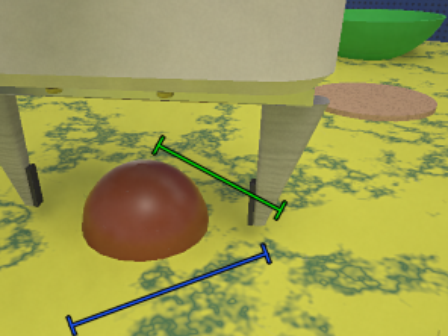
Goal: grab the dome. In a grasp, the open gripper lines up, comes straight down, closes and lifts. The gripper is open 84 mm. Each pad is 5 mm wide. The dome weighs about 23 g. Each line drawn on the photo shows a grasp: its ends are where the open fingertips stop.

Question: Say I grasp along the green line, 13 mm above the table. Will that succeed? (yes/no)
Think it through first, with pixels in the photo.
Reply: Open fingertips: (158, 145) and (280, 210)
Way in: clear.
Between the pads: nothing. They close 9 mm to the side of it.
Answer: no
